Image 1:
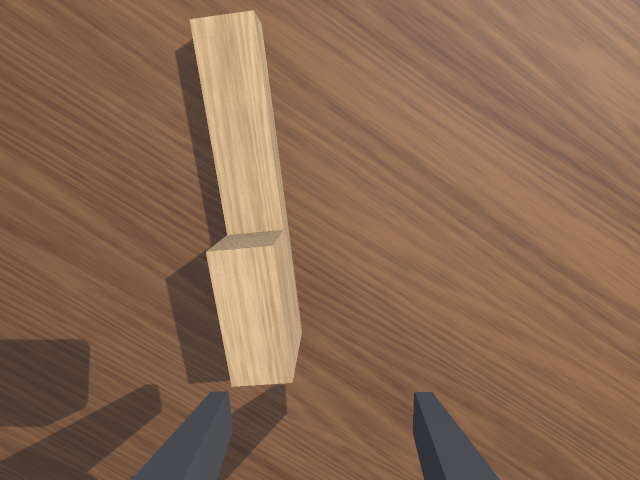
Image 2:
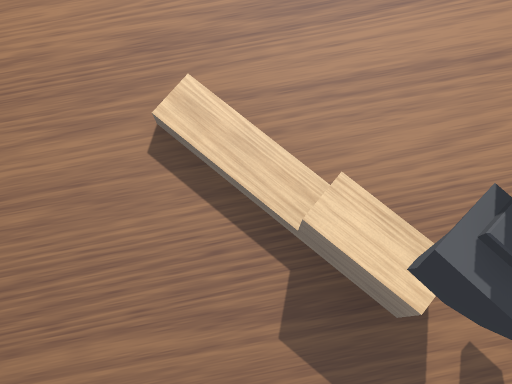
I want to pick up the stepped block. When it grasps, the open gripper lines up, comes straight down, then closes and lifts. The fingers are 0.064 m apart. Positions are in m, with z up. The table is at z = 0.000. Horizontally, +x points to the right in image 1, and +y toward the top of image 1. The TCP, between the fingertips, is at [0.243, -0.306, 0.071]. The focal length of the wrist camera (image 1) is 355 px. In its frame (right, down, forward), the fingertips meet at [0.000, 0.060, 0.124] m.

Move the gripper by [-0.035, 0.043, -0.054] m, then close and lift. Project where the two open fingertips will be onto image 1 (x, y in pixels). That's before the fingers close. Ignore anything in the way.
[185, 250] and [319, 248]

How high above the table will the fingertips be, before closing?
0.017 m

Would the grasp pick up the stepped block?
Yes
